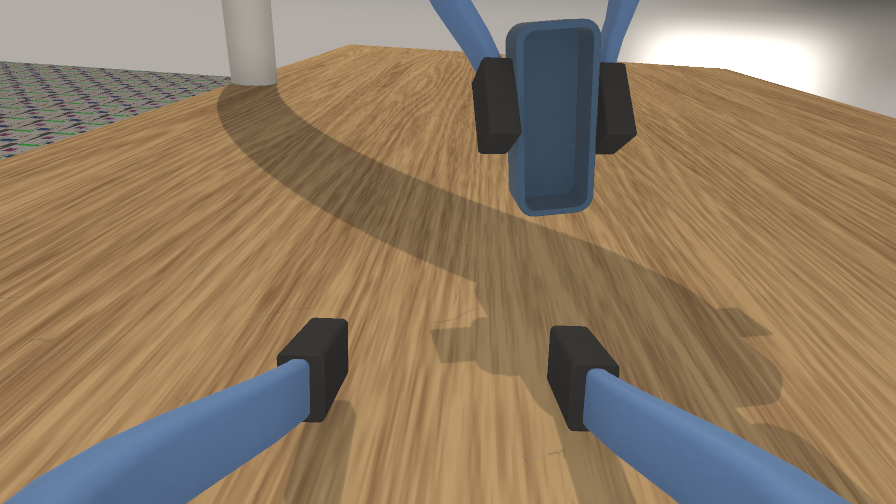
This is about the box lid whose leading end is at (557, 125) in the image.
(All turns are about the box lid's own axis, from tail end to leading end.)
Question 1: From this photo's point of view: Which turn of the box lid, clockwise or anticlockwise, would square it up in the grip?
clockwise
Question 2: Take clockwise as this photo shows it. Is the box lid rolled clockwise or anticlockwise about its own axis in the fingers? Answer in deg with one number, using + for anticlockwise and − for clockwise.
+7
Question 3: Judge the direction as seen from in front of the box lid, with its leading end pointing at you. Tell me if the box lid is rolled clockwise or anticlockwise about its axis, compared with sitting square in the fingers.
anticlockwise
